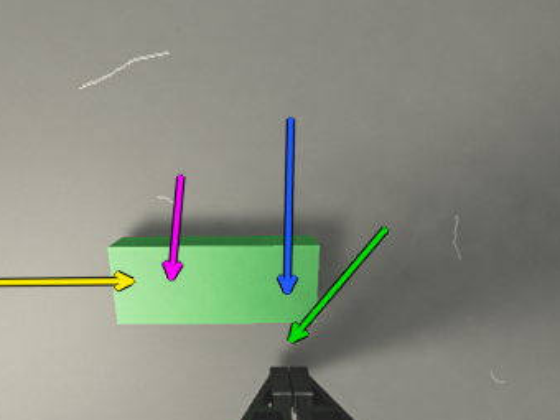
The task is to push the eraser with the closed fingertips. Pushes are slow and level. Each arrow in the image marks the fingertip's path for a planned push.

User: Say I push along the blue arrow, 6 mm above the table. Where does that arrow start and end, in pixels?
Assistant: From (290, 120) to (287, 291)

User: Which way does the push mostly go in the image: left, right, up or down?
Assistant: down

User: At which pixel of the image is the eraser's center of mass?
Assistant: (217, 279)

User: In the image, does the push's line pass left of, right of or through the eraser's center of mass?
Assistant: Right of it

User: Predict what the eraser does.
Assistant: It slides, and turns clockwise by about 30° (seen from above).
